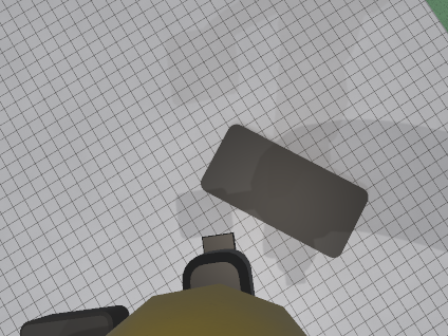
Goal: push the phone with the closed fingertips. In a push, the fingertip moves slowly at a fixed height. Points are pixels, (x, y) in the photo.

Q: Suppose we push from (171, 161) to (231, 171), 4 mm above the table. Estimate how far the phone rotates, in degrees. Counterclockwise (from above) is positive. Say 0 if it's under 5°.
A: 0
